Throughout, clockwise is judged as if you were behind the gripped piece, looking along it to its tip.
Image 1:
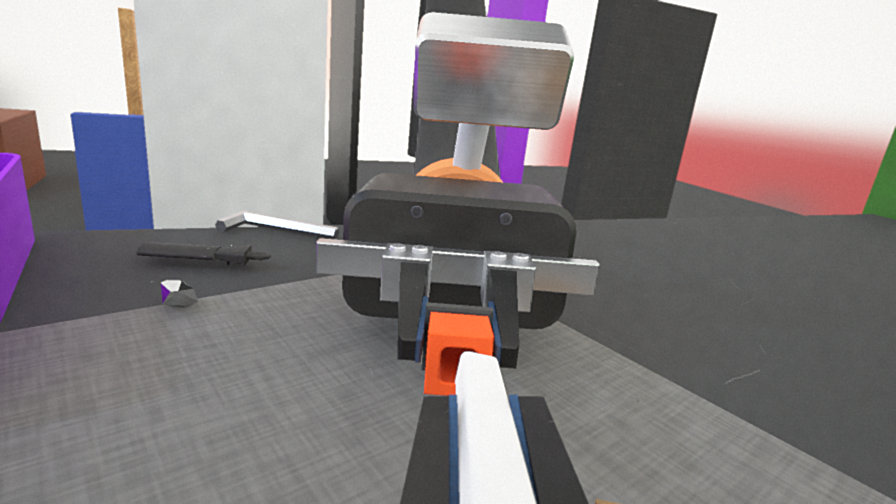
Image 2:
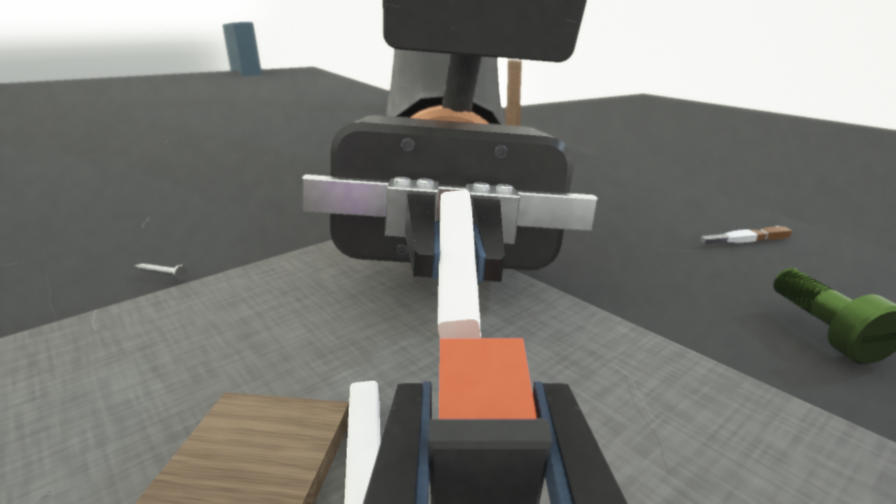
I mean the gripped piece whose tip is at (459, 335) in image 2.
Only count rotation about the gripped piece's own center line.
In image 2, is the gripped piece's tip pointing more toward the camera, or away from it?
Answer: Toward
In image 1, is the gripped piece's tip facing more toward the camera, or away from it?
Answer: Away
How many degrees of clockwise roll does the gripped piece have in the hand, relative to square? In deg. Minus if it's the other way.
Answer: 12.0
